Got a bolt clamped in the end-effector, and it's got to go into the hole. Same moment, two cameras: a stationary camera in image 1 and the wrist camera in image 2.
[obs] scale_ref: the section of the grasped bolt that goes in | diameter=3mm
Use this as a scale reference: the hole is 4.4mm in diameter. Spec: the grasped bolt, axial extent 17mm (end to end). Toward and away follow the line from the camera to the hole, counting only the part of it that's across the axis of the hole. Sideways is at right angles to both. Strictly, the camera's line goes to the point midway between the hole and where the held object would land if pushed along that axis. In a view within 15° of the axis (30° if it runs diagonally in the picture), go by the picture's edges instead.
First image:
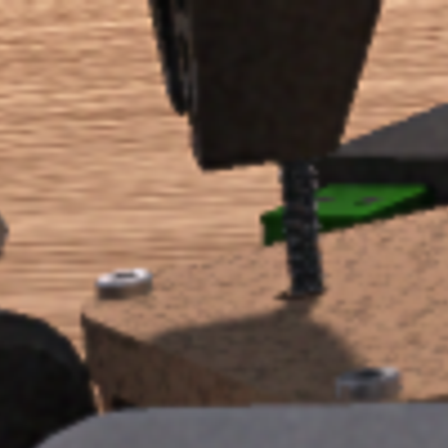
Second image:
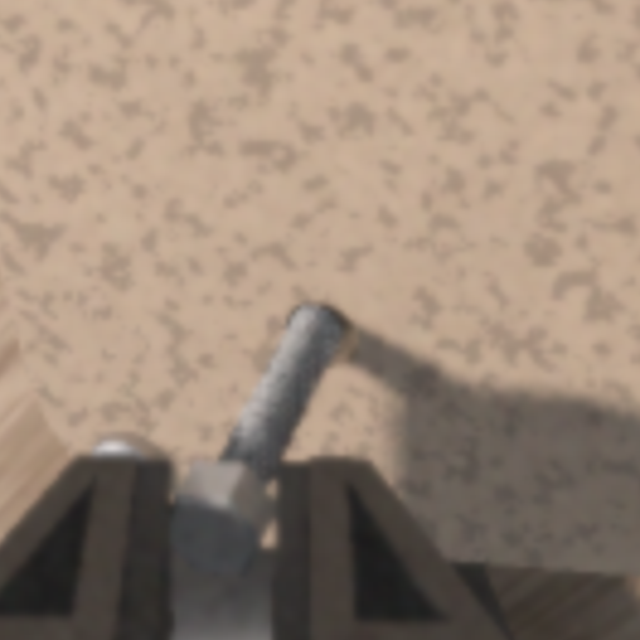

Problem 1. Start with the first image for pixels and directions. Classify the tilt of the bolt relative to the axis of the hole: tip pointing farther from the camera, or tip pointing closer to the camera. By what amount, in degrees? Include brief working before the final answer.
Tip at [307, 290]
10 mm back along its center line: [295, 169]
If it were straight, that would be at [295, 169]
The difference has a component of 0.0 px closer to the camera
At about 2.42 px/mm, that's 0.0 / 2.42 = 0.0 mm
Its rear end leans asin(0.0 / 10) = 0° that way
Answer: 0°

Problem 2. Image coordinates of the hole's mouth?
[301, 293]

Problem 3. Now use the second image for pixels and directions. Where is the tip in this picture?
[317, 327]

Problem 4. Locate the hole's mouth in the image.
[321, 335]

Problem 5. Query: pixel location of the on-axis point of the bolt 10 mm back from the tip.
[259, 441]

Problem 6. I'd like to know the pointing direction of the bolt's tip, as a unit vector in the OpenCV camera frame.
[0.32, -0.41, 0.85]

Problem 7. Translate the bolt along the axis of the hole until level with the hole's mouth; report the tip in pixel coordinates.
[318, 326]

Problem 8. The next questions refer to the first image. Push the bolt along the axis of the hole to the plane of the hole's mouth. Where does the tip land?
[307, 292]
